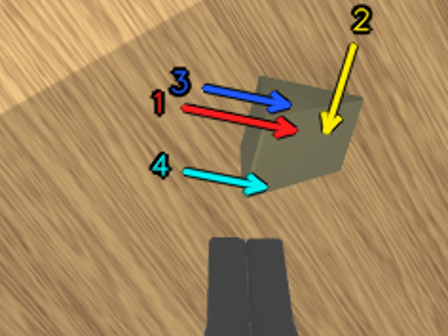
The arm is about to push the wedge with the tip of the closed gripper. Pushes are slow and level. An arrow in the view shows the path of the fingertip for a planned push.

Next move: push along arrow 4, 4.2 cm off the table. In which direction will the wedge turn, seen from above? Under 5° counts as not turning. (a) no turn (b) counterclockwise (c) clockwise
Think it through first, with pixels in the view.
The push goes from (185, 171) to (263, 186).
In the view, it goes mostly right.
The center of mass is at (288, 134). Projected to the push's height, it's at (293, 158).
The push's line passes below the center of mass.
Pushing right, below the center of mass, turns it counterclockwise.
Answer: b
